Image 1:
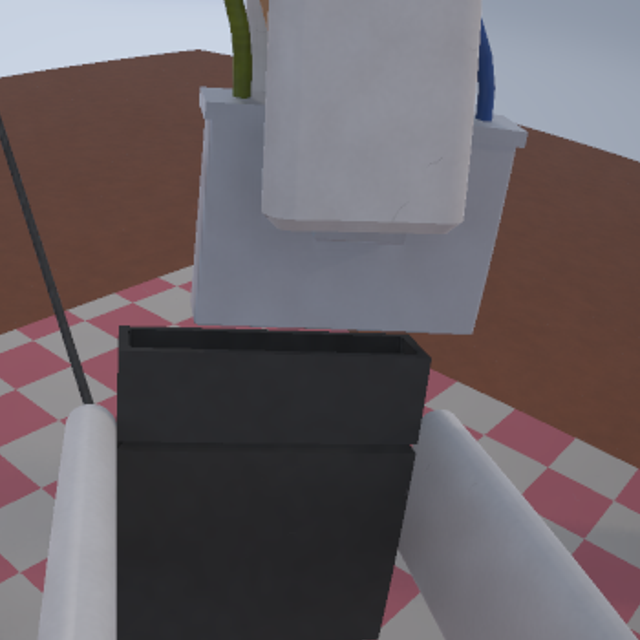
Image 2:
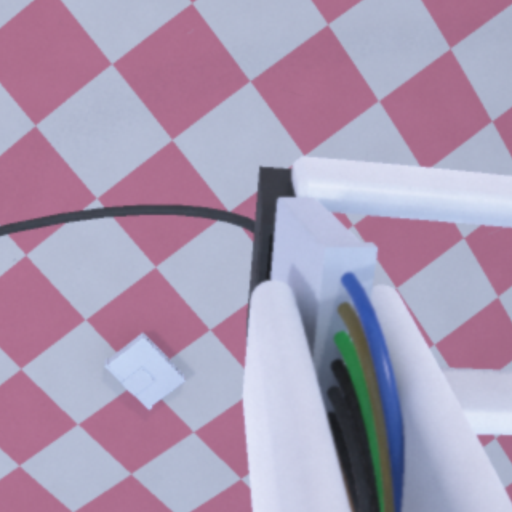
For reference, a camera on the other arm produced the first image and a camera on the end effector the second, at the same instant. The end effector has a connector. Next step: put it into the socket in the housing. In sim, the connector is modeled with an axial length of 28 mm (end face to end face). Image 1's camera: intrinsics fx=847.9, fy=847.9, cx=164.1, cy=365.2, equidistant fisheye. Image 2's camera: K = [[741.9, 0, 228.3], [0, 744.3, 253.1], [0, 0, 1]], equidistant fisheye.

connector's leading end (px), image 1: [334, 318]
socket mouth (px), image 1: [274, 341]
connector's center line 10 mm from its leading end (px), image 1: [346, 246]
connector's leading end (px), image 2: [287, 300]
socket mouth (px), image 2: [281, 331]
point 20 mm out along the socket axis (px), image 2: [286, 387]
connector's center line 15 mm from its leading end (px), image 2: [311, 338]
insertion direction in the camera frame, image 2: [0.02, -0.33, 0.94]
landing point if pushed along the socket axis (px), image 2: [286, 293]
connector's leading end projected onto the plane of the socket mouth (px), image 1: [331, 343]

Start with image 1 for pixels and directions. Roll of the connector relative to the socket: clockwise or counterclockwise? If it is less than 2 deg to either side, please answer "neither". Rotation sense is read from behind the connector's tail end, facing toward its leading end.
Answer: neither

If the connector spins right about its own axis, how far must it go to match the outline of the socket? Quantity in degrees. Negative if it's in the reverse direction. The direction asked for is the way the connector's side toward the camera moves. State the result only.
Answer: 0

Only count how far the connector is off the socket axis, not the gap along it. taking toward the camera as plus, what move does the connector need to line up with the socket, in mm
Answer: +2 mm

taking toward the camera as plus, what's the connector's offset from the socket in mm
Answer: -2 mm

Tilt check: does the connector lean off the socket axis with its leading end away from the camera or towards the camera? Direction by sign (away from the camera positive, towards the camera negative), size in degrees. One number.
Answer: +11

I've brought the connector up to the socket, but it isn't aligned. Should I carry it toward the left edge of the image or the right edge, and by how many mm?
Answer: The left edge, 7 mm

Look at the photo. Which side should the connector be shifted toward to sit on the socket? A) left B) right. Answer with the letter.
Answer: A

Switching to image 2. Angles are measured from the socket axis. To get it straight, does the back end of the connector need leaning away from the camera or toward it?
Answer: Toward the camera

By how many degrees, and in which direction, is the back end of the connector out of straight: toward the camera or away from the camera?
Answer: 2°, away from the camera
